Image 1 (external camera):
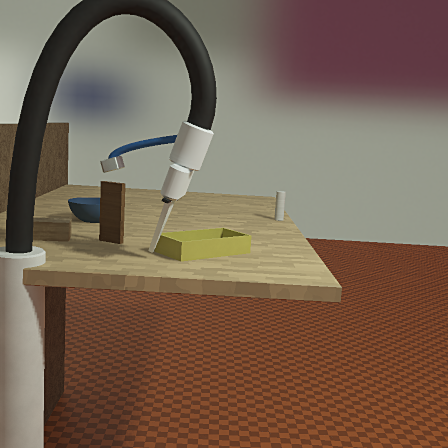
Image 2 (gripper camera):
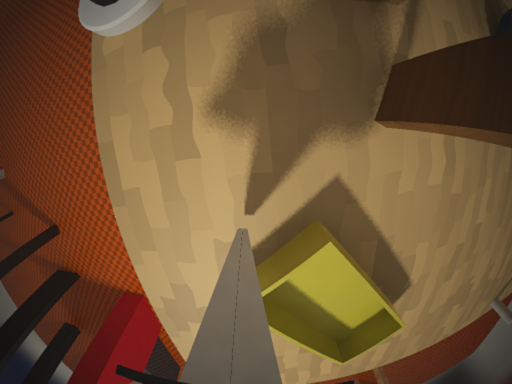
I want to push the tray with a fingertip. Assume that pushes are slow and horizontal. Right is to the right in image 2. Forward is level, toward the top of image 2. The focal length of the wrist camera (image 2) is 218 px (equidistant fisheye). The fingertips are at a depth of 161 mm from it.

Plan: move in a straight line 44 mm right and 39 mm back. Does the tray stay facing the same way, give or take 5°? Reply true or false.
true

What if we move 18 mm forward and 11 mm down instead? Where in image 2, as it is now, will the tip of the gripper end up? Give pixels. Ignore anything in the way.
(243, 204)

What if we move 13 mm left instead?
(225, 231)

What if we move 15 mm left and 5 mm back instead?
(223, 236)

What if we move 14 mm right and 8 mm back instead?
(261, 241)

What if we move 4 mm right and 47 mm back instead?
(248, 279)
